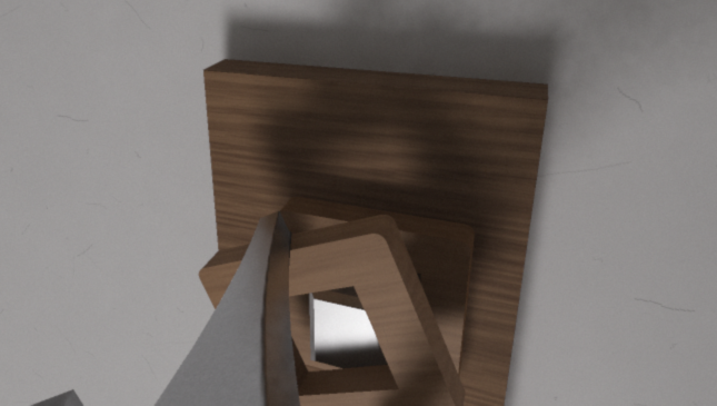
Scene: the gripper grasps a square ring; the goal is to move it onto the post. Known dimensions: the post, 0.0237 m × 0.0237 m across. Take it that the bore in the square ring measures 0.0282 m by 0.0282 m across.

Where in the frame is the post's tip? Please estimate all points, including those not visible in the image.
(351, 340)
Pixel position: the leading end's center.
(334, 321)
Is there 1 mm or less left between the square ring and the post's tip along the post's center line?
Yes
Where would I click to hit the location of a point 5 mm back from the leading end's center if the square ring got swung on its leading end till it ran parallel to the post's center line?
(328, 334)
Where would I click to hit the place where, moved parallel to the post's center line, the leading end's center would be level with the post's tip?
(334, 321)
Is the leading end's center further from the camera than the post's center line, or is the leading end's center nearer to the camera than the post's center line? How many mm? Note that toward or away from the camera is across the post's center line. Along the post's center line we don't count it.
3.0 mm nearer
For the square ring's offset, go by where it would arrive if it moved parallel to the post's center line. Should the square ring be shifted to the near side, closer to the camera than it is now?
No
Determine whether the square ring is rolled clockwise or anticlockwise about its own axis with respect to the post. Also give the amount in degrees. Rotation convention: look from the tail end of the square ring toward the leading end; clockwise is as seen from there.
24 deg anticlockwise
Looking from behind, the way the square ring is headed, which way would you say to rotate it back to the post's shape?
Clockwise.
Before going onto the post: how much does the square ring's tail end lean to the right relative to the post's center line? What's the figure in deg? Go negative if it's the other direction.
0
